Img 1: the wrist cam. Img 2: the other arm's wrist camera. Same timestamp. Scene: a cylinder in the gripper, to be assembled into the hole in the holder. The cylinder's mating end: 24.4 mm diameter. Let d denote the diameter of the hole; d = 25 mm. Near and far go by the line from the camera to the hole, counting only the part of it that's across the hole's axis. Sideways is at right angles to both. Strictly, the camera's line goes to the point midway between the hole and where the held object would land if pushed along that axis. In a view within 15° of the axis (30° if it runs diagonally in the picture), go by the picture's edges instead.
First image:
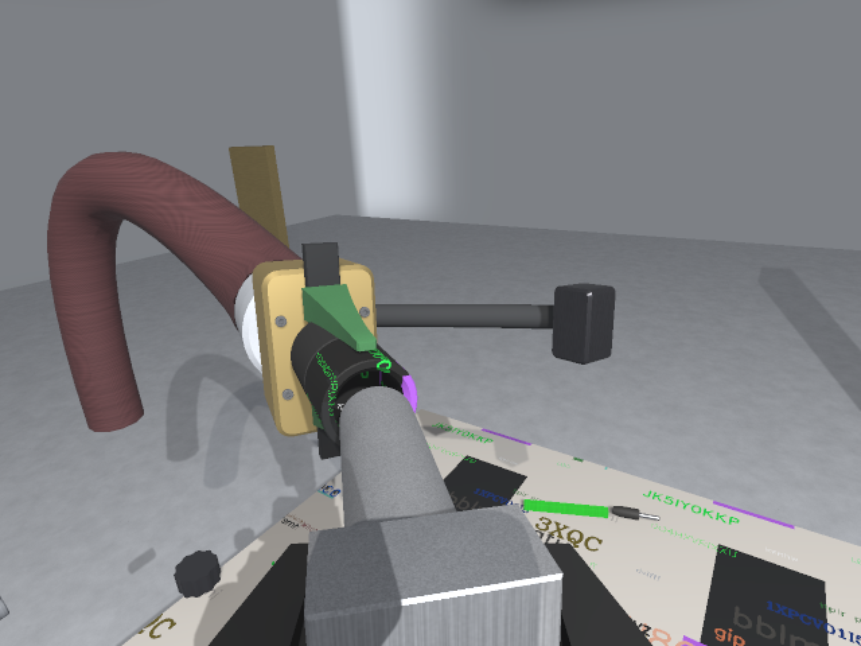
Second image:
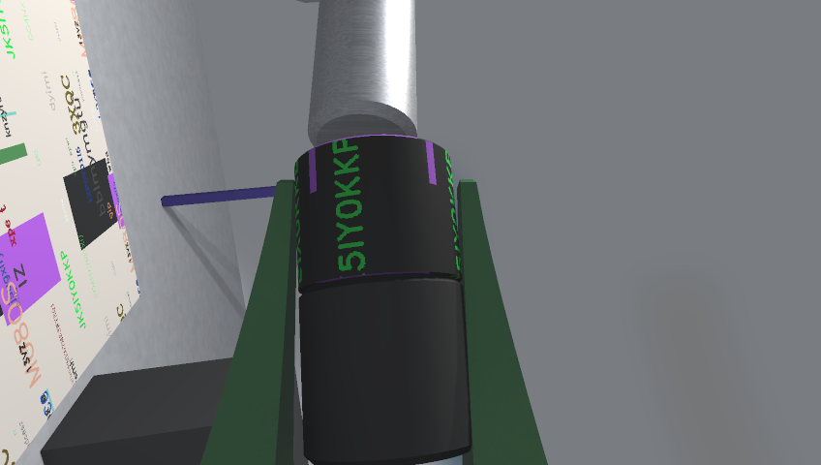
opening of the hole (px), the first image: (371, 407)
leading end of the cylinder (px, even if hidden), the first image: (376, 419)
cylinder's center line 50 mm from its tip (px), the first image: (396, 503)
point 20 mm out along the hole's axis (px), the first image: (392, 434)
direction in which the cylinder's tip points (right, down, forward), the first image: [-0.19, -0.21, 0.96]
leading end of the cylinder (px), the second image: (362, 143)
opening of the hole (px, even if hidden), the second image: (373, 165)
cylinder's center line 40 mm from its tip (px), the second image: (367, 14)
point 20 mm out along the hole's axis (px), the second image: (367, 82)
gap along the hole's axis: 5 mm
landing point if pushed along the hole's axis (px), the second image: (364, 165)
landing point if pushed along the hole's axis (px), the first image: (371, 412)

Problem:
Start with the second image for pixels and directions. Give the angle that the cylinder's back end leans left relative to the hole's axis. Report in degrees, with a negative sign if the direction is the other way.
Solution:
-5

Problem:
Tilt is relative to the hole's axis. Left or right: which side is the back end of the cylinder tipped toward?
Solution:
Right

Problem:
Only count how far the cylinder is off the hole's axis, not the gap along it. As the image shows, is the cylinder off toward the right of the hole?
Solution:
No

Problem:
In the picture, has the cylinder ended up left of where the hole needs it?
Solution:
Yes

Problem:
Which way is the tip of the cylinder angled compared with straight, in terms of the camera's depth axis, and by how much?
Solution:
Toward the camera, 13°

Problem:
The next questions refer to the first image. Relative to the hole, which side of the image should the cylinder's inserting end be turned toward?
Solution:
Left

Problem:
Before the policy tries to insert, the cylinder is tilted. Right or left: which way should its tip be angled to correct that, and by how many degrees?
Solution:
Left, 9 degrees
